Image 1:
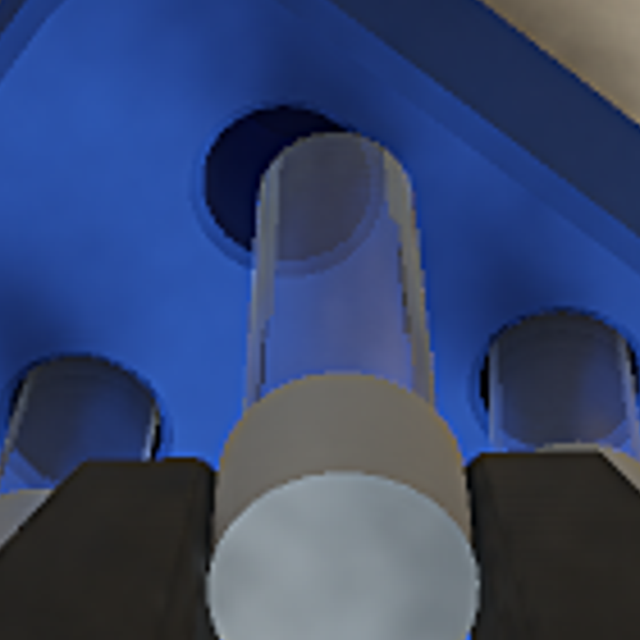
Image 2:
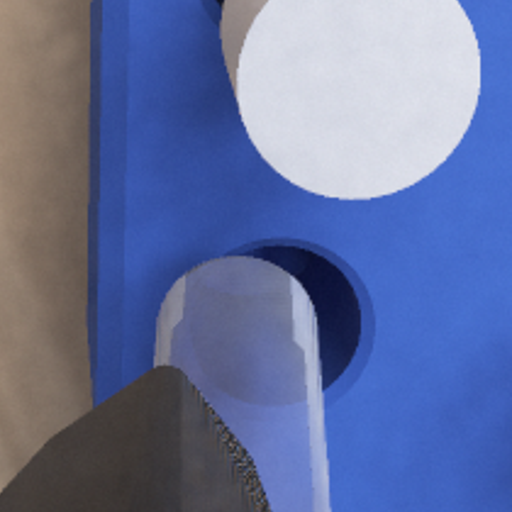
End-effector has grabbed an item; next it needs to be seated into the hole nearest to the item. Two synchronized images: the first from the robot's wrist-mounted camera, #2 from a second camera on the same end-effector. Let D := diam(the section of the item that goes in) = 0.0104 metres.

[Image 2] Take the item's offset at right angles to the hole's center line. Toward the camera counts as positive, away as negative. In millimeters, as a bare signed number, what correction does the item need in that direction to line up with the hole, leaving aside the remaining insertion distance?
-2.9

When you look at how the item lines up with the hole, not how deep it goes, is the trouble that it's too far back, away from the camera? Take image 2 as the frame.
No

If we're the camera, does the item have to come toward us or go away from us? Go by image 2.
away from us

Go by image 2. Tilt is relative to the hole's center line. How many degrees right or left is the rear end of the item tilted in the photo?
5° left.

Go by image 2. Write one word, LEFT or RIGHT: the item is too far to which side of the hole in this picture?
LEFT

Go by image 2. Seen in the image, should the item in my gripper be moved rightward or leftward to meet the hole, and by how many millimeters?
Rightward, 2.5 mm
